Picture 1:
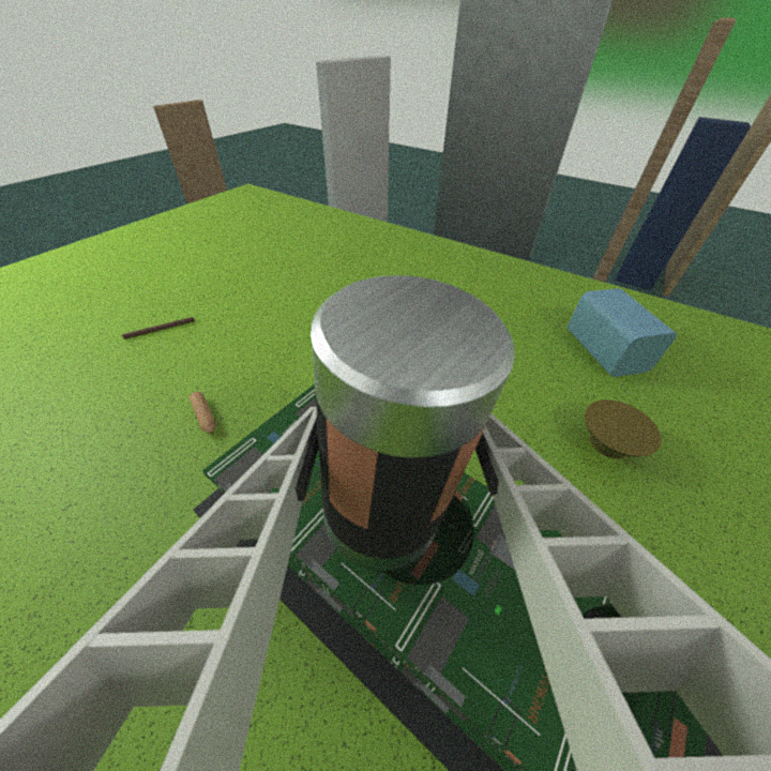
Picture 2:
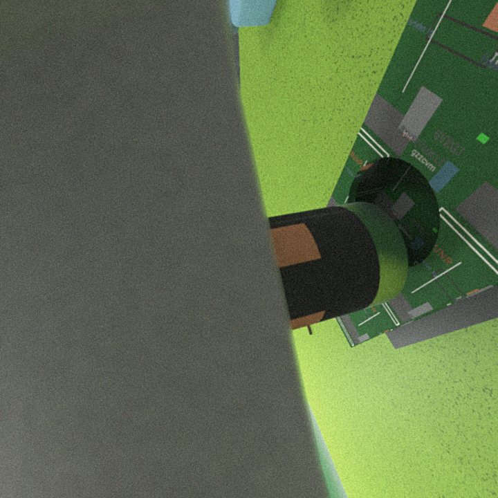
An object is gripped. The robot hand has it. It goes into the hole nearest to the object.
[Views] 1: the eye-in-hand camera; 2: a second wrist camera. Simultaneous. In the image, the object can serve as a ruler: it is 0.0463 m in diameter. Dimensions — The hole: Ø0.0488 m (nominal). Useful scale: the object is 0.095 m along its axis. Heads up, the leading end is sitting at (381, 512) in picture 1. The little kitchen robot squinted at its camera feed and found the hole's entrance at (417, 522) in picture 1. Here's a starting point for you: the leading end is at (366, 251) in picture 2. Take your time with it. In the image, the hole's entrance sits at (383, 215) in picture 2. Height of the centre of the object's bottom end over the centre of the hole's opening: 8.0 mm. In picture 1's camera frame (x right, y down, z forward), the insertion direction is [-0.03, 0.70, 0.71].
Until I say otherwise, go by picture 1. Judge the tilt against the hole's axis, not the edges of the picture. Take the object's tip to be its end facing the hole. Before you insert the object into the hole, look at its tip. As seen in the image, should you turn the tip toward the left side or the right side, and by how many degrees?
The right side, 4.0 degrees
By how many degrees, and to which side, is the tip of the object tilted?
4.0° to the left
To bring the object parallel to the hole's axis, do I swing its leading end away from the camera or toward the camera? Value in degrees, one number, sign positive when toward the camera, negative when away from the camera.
-0.8
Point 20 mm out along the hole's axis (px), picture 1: (421, 500)
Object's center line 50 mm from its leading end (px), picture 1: (394, 440)
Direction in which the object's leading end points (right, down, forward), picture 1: [-0.10, 0.70, 0.71]
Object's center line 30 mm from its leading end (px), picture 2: (307, 265)
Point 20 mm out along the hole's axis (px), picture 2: (344, 226)
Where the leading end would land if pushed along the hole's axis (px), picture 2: (381, 247)
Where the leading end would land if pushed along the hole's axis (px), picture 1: (380, 520)
